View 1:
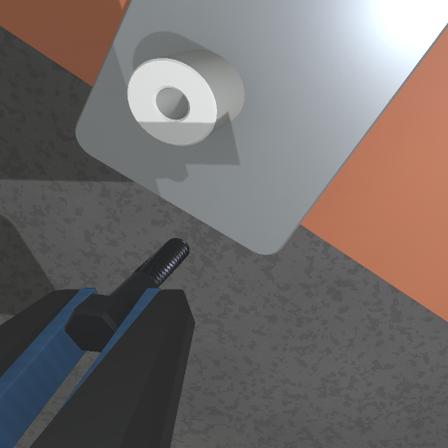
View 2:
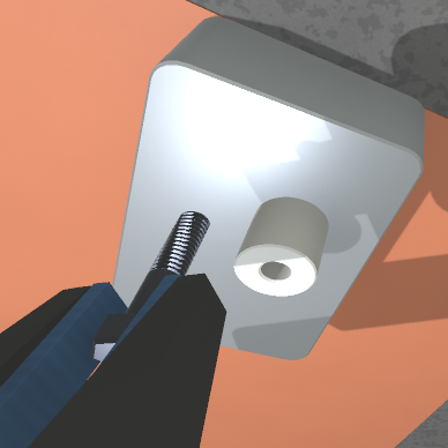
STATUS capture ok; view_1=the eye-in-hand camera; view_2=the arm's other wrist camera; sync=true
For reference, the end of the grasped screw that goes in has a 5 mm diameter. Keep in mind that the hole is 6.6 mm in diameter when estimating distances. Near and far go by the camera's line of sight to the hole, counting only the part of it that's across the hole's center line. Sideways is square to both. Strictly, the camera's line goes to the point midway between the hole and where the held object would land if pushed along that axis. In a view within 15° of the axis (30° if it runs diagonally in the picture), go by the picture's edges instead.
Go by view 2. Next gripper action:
Move the grasped screw 17 mm right and 21 mm to the far side. Then slide it straight in.
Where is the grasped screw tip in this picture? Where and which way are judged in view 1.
[178, 247]
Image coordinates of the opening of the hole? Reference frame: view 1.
[171, 104]
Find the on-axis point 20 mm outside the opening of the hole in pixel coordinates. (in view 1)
[99, 135]
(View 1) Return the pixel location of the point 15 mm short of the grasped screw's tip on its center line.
[130, 295]
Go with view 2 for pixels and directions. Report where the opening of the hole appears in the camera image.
[275, 272]
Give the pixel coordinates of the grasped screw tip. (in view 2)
[195, 220]
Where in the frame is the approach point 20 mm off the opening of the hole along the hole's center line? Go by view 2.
[246, 359]
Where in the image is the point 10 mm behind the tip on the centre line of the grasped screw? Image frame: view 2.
[169, 268]
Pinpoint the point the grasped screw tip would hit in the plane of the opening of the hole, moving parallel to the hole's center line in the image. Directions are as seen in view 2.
[216, 182]
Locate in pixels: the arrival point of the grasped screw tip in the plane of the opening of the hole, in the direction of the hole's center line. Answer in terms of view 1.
[201, 223]
